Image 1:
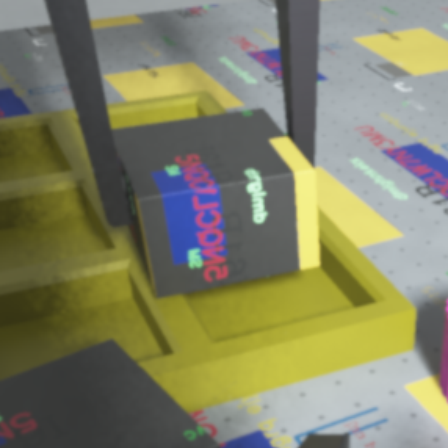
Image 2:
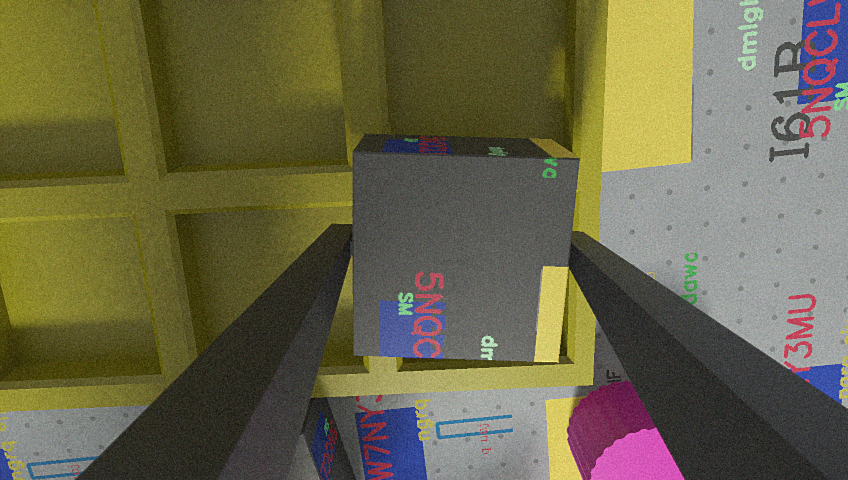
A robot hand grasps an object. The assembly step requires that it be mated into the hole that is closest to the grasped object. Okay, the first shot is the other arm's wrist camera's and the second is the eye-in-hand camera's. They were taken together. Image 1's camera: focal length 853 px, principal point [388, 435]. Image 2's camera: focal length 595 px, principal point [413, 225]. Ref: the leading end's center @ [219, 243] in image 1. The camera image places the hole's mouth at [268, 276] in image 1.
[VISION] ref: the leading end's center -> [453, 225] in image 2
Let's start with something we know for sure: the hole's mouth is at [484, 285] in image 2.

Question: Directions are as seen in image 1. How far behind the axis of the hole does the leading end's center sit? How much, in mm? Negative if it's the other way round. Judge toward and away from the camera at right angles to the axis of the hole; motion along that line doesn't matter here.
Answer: 17.6
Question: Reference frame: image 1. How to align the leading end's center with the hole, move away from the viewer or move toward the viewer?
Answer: Toward
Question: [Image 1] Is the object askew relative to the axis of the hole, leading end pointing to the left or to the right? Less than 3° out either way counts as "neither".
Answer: neither
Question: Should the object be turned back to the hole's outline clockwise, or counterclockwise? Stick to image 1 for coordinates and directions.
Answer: counterclockwise
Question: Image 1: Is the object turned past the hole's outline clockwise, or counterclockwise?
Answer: clockwise
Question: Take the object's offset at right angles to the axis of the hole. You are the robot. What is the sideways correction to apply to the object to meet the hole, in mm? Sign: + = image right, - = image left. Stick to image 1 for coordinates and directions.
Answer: +15.5 mm
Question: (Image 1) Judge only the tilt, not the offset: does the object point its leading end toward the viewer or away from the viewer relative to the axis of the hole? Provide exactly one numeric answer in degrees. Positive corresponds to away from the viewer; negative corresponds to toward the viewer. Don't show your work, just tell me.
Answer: 0
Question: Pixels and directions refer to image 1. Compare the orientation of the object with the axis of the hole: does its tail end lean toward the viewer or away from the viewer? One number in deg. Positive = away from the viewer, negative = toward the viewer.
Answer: 0
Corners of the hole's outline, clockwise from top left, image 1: [163, 255], [310, 224], [378, 298], [216, 339]
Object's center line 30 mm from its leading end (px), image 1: [208, 160]
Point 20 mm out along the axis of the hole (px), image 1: [264, 221]
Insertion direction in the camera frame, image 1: [-0.04, 0.75, 0.66]
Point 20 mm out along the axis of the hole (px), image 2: [492, 310]
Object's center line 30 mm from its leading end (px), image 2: [459, 257]
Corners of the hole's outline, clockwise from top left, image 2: [393, 205], [573, 196], [568, 358], [402, 366]
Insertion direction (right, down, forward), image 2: [-0.01, -0.28, 0.96]
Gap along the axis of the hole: 3.4 mm
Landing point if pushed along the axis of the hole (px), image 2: [453, 222]
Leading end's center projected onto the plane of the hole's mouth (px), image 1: [220, 252]
